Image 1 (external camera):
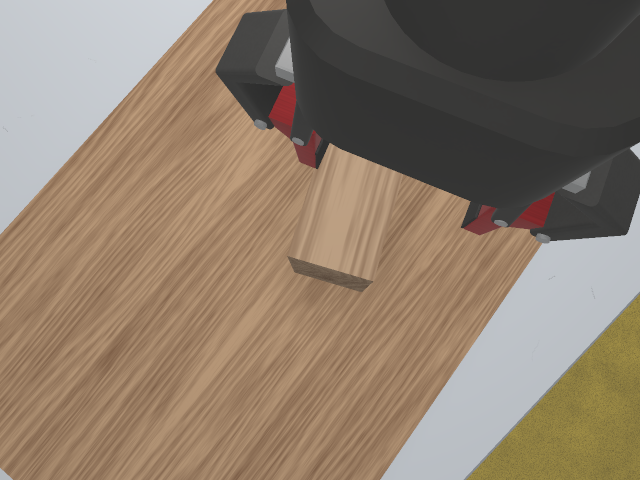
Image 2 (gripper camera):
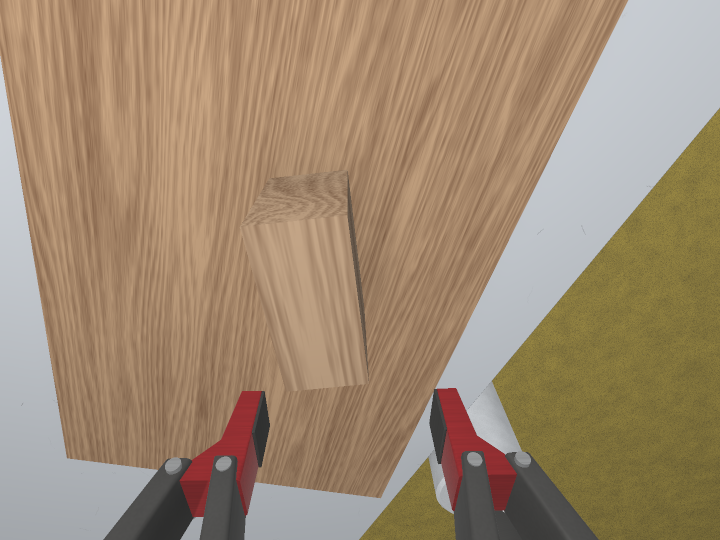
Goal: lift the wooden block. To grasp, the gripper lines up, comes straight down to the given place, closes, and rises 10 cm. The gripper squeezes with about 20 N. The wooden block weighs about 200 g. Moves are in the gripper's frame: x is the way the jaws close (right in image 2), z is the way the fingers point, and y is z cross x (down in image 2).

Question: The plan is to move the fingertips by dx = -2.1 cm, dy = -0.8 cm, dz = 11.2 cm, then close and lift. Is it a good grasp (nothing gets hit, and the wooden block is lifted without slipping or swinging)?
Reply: Yes
